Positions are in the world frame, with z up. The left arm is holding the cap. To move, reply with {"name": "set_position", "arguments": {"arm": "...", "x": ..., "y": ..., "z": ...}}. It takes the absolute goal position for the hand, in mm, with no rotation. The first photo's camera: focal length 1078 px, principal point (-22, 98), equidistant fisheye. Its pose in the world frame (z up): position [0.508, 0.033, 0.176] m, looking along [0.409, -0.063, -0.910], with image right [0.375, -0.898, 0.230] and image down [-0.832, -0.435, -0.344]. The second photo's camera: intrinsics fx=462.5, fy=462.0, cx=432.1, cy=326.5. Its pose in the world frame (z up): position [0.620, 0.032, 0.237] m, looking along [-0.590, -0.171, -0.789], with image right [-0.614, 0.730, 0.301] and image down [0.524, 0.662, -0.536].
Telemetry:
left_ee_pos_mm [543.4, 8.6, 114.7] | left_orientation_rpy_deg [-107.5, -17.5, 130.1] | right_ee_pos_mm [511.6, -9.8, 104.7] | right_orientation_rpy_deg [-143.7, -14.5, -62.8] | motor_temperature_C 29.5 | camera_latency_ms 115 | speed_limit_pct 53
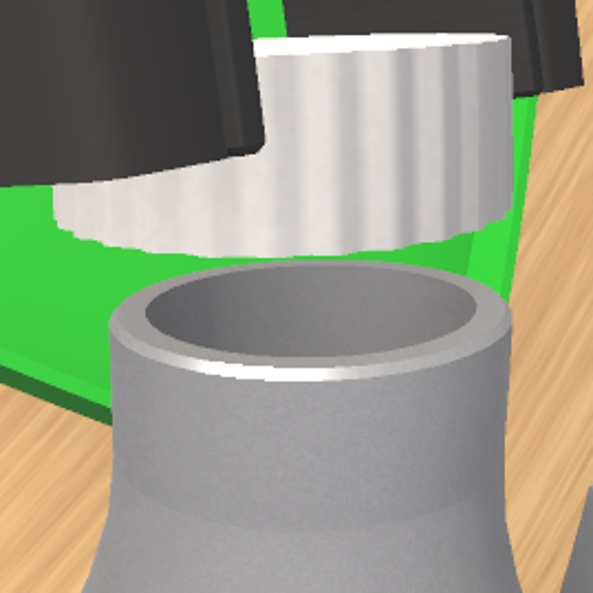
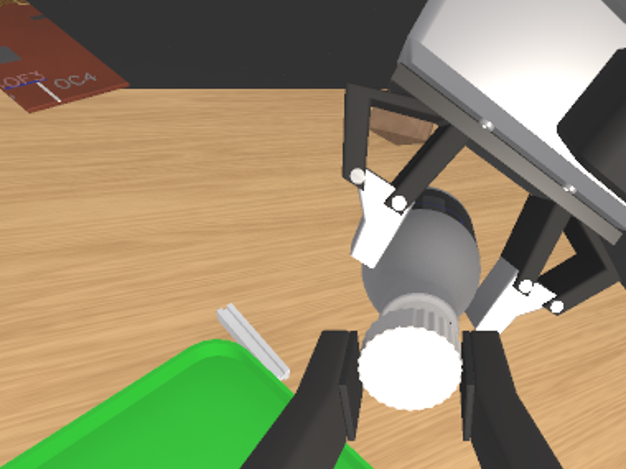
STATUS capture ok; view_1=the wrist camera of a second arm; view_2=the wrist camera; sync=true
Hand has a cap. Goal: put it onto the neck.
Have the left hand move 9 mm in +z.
{"name": "set_position", "arguments": {"arm": "left", "x": 543.4, "y": 8.6, "z": 123.7}}
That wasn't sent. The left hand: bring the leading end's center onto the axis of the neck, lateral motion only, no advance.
{"name": "set_position", "arguments": {"arm": "left", "x": 541.6, "y": 8.2, "z": 118.8}}
